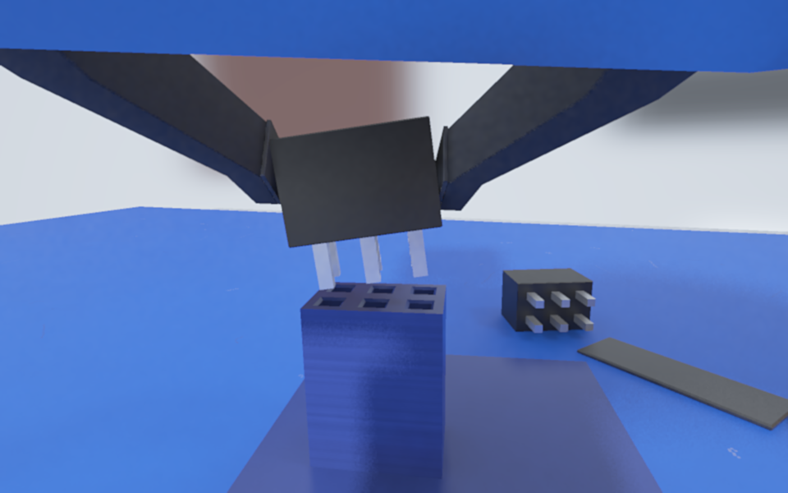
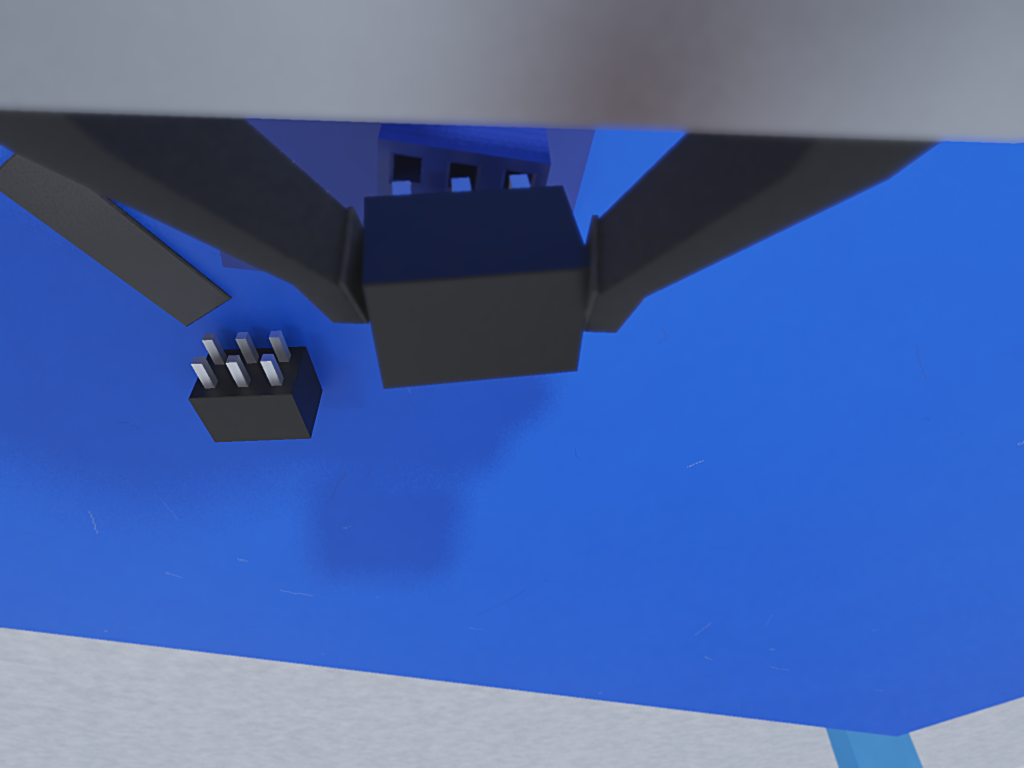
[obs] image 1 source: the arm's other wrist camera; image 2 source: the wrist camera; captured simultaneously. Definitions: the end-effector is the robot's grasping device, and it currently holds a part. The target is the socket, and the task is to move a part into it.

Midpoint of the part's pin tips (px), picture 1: (374, 275)
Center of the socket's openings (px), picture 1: (378, 295)
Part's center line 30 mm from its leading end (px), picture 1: (357, 162)
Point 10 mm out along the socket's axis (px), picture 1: (377, 260)
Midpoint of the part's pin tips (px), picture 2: (461, 211)
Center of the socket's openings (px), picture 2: (459, 203)
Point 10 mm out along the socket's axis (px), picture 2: (458, 228)
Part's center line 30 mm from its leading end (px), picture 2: (476, 303)
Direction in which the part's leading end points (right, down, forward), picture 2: [-0.14, -0.74, 0.66]
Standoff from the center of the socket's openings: 7 mm
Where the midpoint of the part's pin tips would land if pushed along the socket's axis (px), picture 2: (462, 195)
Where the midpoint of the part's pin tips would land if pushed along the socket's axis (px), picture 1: (375, 298)

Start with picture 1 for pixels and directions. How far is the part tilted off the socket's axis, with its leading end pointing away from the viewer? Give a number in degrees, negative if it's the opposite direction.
-2

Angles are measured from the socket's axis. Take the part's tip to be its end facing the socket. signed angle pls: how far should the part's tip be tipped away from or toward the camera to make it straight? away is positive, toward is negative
+2°

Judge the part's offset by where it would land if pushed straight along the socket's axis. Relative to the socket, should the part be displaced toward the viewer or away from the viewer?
Away from the viewer

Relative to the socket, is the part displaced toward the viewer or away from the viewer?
Toward the viewer

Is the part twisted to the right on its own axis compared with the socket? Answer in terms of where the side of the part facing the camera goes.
Yes

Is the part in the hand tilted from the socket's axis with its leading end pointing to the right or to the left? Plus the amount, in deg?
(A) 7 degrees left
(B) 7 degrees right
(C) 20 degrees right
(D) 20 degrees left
B

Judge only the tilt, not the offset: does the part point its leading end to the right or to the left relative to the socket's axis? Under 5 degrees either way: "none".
Right
